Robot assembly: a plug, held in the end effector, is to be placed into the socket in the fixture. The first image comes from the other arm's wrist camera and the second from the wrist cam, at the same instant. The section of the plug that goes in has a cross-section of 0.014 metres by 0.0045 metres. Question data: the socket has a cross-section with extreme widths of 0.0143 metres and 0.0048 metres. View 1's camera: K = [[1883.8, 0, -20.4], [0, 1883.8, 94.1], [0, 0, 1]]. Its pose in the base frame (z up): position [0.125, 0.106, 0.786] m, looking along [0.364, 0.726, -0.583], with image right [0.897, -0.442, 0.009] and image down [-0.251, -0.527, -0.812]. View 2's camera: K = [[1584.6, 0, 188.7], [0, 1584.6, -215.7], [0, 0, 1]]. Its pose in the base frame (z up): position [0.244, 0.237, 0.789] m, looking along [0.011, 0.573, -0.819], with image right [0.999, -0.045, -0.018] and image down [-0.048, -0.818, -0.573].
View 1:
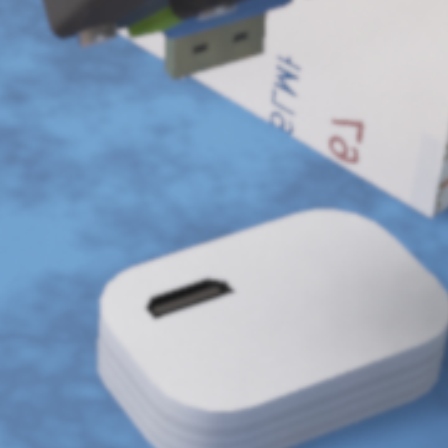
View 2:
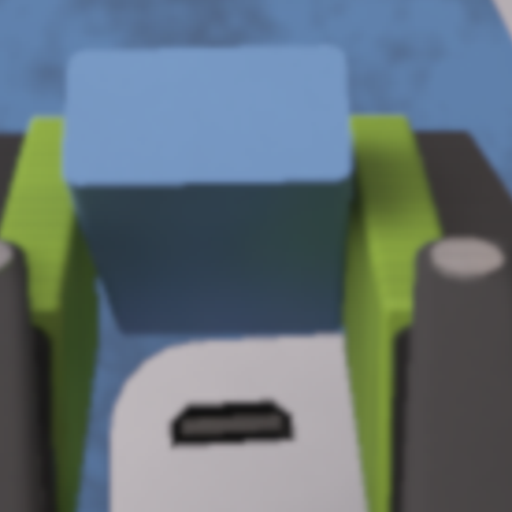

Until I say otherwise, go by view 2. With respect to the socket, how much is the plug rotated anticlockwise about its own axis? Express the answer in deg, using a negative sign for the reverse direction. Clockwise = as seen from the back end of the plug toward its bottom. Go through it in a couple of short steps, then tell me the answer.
Across its bottom, its midline runs from (158, 311) to (309, 309)
Matched to the socket, that would run from (158, 315) to (309, 305)
So it's rolled about 3° clockwise
So: -3

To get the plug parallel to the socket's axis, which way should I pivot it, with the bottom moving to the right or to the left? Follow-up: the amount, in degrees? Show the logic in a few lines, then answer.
Bottom at (233, 310)
30 mm back along its center line: (217, 193)
If it were straight, that would be at (235, 193)
The difference has a component of 18.1 px to the left
At about 12.99 px/mm, that's 18.1 / 12.99 = 1.4 mm
Its back end leans asin(1.4 / 30) = 3° that way, so its bottom points to the right
So: 3° left
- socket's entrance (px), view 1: (187, 296)
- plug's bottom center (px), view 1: (211, 59)
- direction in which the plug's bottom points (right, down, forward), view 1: [0.03, 0.80, 0.60]
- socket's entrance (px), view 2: (231, 422)
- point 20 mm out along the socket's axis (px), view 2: (232, 376)
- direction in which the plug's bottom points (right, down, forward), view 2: [0.06, 0.57, 0.82]
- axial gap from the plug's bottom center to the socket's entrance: 42.9 mm
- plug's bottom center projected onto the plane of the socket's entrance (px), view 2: (231, 423)
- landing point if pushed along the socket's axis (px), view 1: (187, 296)

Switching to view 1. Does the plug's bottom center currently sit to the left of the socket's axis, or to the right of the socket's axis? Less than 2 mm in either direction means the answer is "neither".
neither
